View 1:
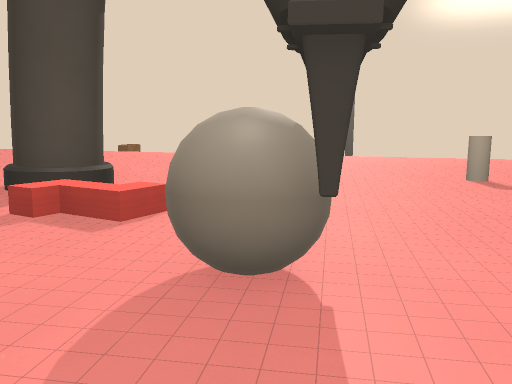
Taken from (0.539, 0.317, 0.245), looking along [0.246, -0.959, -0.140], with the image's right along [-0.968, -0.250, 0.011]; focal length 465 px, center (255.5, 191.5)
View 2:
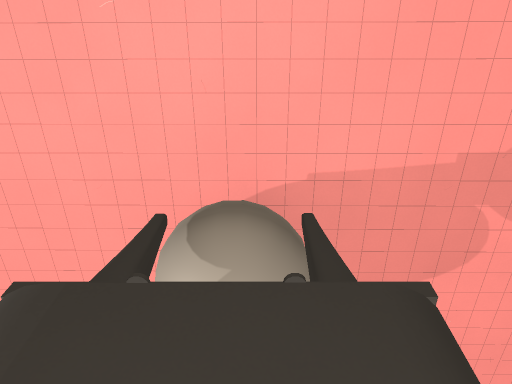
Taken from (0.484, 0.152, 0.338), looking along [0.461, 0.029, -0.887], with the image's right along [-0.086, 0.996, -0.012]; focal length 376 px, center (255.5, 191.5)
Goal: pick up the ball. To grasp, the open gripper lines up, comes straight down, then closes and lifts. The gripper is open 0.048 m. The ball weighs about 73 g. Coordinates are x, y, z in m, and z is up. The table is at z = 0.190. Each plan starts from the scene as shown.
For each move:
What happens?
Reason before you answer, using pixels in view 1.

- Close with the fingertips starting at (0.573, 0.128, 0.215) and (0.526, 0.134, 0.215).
Open fingertips: (288, 197) and (409, 206)
Their height above the table: 0.025 m
Way in: a finger hits the ball at (282, 136).
Answer: A finger hits the ball on the way in.

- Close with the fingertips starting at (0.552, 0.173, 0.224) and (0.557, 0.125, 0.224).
Open fingertips: (328, 195) and (328, 178)
Their height above the table: 0.034 m
Way in: clear.
The fingers overlap it by 0.012 m from their tips.
They meet a corner or a slope.
That's too steep for friction to hold.
Answer: It slips out as the fingers close.
